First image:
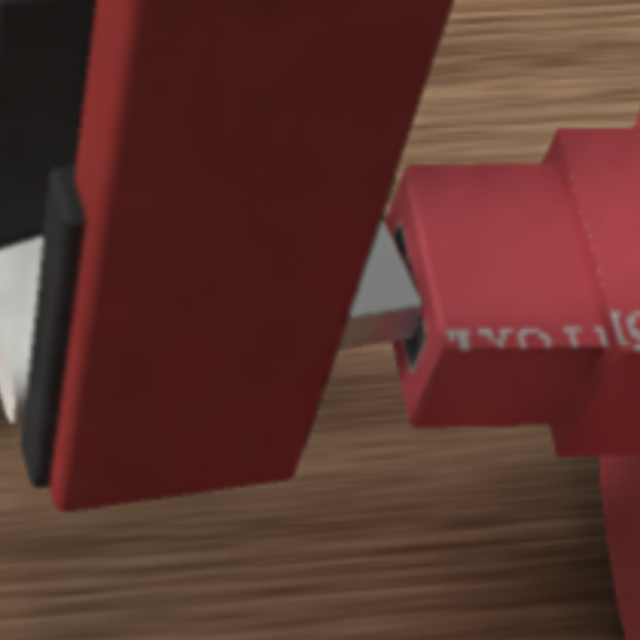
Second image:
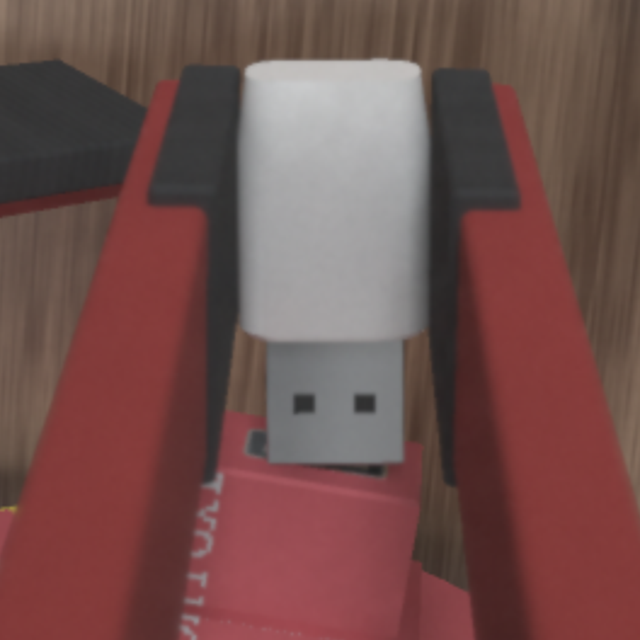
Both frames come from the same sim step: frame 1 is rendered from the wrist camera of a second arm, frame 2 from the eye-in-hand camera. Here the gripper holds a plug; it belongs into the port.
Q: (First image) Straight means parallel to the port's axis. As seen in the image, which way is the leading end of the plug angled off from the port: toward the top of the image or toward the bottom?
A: top

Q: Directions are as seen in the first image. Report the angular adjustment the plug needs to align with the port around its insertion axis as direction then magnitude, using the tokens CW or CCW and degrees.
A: CW 3

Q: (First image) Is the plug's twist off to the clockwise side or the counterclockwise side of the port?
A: counterclockwise

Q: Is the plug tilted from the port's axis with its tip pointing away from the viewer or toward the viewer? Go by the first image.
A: Away

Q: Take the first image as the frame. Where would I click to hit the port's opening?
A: (406,296)

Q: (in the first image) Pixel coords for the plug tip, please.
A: (394,268)

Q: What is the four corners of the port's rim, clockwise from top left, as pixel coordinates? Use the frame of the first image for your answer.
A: (400,222), (426,338), (411,371), (387,257)

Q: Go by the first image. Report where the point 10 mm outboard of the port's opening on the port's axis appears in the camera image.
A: (289,299)

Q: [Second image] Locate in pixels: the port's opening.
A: (316,453)

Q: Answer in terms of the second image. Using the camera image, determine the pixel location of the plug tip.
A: (335,454)

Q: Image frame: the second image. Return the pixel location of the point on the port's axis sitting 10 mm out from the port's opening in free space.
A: (334,350)

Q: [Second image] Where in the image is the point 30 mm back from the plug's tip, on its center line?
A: (333,125)

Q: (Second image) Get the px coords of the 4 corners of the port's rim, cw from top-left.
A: (252,430), (385,452), (383,477), (246,454)

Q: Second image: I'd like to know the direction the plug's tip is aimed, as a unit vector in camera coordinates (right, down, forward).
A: [0.00, 0.99, 0.14]

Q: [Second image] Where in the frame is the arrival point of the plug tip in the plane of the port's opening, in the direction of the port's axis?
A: (333,466)

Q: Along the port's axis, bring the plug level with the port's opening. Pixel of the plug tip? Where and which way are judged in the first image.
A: (408,268)
